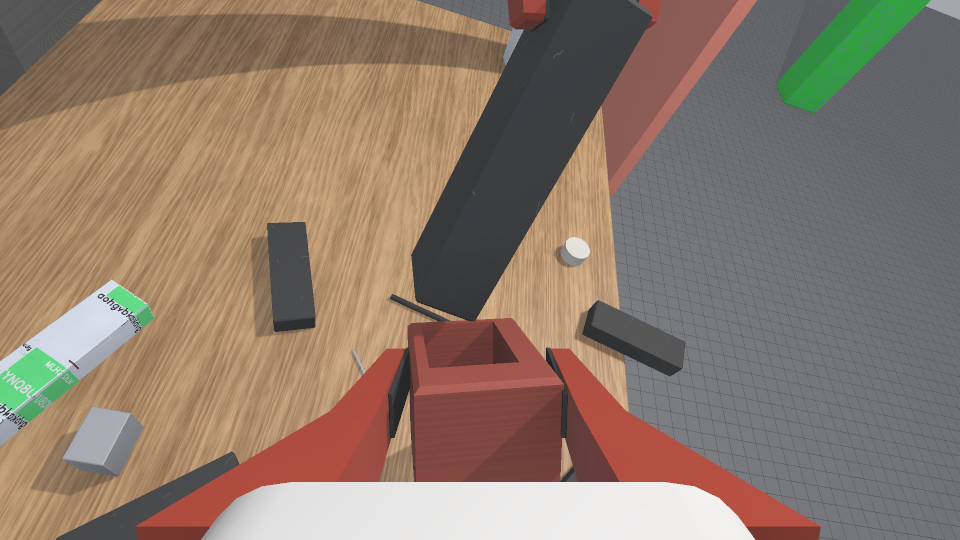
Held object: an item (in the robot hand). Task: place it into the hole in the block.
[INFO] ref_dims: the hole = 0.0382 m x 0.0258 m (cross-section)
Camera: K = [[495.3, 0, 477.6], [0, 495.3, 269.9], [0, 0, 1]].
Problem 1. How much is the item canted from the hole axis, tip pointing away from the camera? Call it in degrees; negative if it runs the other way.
11.7
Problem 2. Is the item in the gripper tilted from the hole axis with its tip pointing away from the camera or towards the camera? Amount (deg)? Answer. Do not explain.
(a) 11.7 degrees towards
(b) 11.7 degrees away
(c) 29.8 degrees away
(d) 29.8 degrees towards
b
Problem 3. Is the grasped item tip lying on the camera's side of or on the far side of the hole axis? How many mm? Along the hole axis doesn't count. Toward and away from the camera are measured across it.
Far side, 20 mm
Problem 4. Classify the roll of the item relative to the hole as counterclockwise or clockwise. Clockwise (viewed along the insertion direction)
Counterclockwise
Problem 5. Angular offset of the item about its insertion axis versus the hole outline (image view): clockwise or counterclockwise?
counterclockwise
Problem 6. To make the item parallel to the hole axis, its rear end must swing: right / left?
Left
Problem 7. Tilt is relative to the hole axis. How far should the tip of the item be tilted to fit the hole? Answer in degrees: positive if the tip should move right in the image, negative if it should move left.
+26.9°
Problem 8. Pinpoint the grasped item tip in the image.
(439, 288)
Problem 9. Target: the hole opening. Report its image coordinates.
(465, 341)
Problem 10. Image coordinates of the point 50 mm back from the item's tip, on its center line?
(508, 161)
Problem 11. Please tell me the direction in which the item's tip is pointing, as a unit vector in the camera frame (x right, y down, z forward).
[-0.46, 0.82, 0.34]
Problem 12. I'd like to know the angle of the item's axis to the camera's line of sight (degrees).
66.3 degrees
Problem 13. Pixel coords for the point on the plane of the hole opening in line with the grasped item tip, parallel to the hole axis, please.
(440, 322)
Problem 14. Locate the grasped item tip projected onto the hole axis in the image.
(465, 303)
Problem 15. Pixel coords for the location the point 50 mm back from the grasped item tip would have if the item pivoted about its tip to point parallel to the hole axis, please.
(437, 142)
